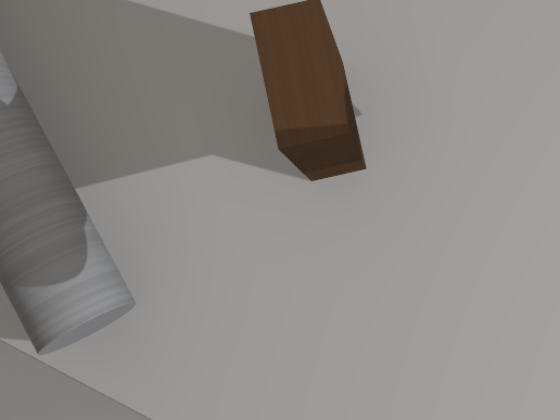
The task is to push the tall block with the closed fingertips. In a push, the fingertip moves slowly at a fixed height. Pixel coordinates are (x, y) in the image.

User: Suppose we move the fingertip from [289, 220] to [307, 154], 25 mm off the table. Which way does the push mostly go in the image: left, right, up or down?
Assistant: up

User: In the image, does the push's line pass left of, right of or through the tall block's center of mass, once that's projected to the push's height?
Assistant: Through it

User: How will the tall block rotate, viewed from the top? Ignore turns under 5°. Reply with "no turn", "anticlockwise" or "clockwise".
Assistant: no turn
